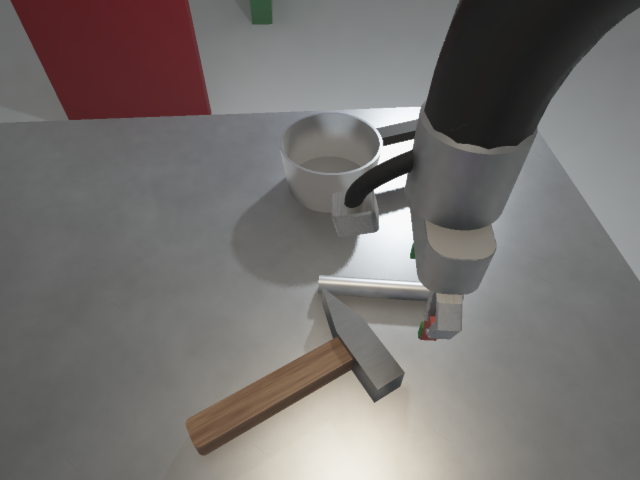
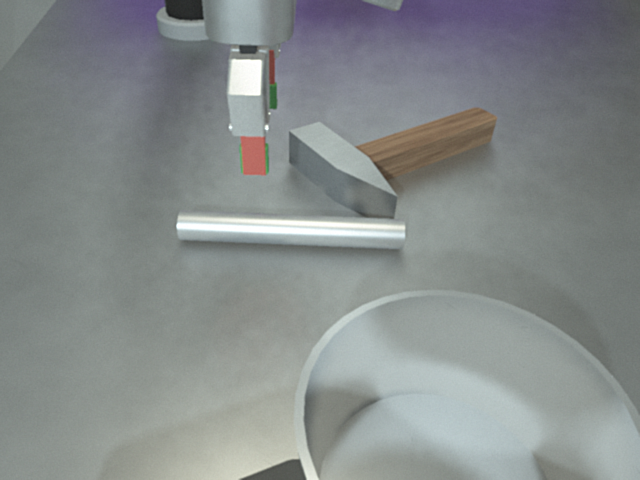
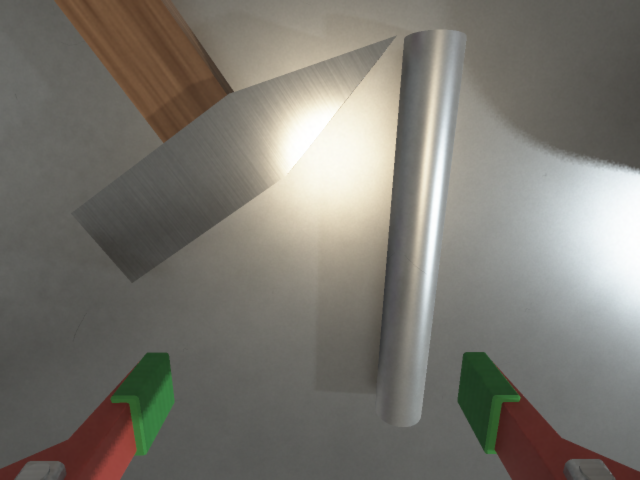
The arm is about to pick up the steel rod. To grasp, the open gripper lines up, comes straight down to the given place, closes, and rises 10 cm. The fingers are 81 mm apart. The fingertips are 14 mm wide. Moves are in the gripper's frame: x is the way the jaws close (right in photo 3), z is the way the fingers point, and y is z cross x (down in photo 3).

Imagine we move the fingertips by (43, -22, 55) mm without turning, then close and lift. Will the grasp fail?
No.

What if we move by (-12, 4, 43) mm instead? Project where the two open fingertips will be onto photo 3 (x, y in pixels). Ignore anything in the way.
(184, 317) and (388, 317)

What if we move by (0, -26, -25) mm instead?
(108, 342) and (522, 342)

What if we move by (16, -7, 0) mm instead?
(227, 355) and (518, 354)

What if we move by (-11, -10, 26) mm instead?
(167, 303) and (402, 303)

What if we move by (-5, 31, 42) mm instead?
(205, 378) and (400, 377)

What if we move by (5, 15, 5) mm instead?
(200, 409) and (465, 408)

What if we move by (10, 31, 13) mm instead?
(226, 432) and (465, 431)
